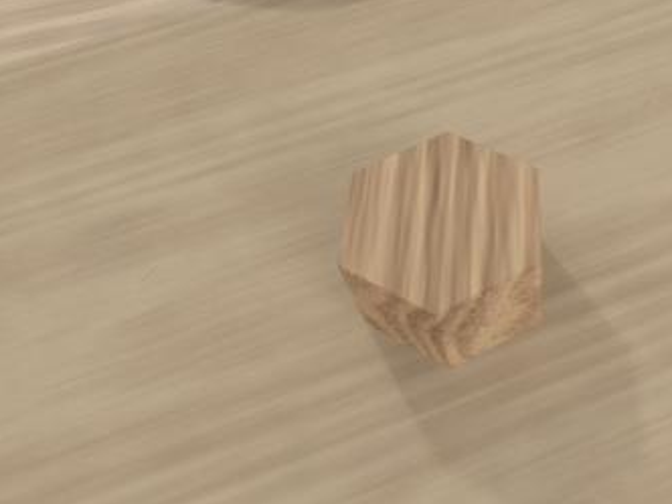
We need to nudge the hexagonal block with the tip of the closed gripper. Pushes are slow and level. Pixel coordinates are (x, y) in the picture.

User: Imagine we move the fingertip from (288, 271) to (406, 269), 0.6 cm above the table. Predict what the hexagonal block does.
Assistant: It slides along with almost no turn.
